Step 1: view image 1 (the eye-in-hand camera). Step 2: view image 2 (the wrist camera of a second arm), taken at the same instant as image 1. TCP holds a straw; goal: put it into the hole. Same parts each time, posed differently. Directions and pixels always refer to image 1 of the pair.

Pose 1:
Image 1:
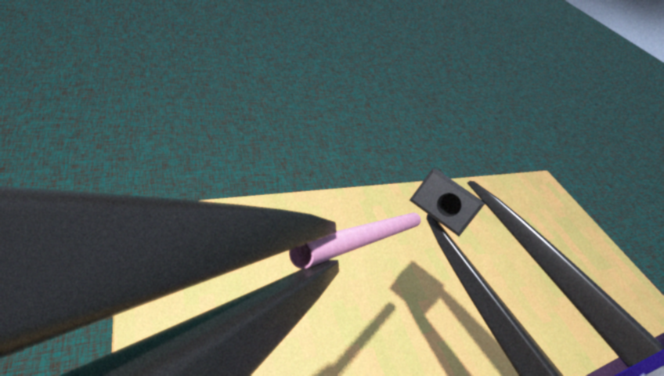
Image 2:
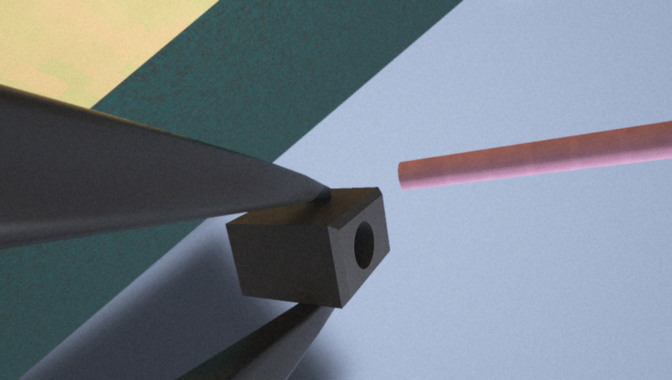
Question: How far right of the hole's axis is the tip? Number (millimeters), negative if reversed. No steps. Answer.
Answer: -19
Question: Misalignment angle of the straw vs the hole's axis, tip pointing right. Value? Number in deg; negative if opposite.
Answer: 6
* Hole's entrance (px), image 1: (449, 204)
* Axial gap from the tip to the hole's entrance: 11 mm

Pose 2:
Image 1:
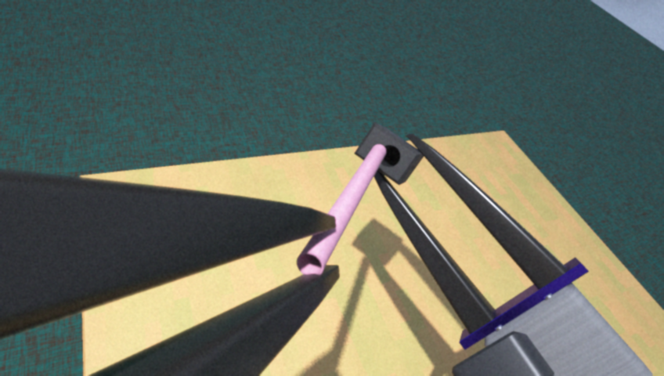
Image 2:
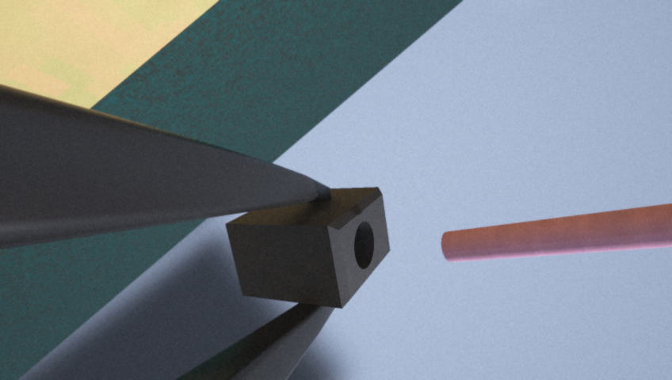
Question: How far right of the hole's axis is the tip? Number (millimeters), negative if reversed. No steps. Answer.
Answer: -2
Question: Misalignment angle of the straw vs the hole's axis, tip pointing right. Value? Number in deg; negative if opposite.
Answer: -1
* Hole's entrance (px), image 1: (389, 156)
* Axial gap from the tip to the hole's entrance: 25 mm

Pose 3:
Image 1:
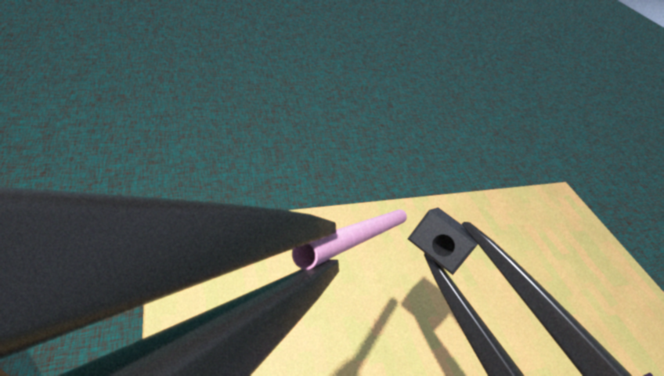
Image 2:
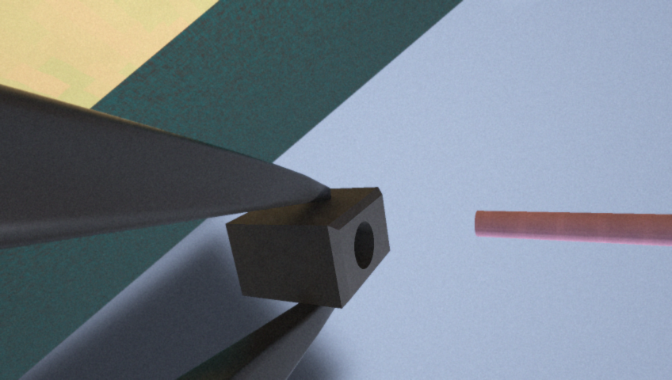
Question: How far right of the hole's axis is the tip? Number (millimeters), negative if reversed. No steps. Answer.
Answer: -21
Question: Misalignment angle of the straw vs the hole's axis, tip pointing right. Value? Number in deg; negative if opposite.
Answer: -2
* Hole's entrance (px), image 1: (443, 245)
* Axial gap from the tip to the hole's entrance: 28 mm

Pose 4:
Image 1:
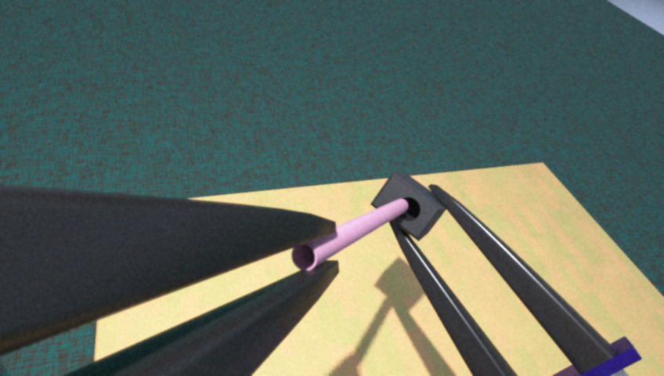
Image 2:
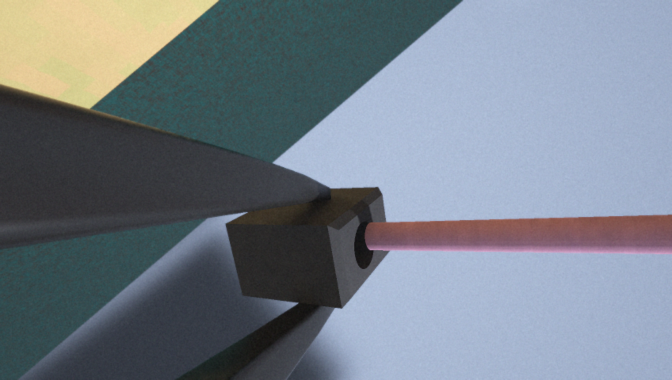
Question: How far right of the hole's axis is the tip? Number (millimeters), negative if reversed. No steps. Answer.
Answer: -4
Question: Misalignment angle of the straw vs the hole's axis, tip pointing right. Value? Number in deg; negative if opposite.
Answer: 0
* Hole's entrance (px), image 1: (408, 209)
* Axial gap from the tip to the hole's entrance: 0 mm

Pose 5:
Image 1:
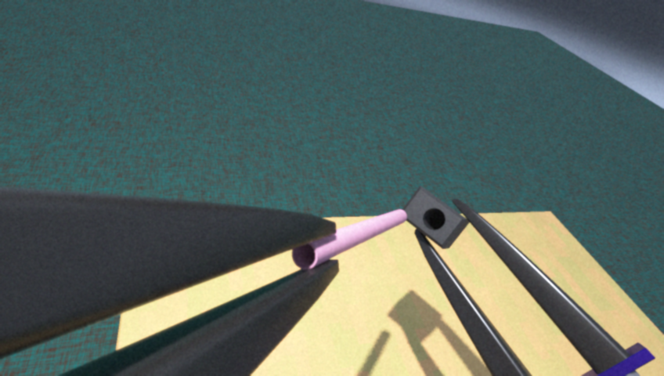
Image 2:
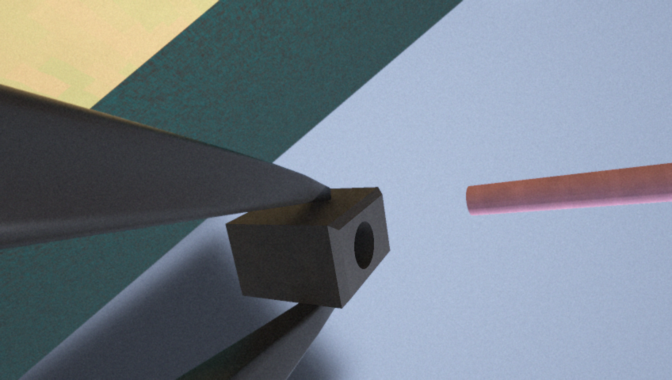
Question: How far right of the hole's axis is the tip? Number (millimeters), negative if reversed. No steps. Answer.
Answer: -16
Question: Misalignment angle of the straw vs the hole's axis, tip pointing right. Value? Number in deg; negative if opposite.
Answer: 0
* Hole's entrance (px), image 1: (434, 219)
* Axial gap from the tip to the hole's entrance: 30 mm
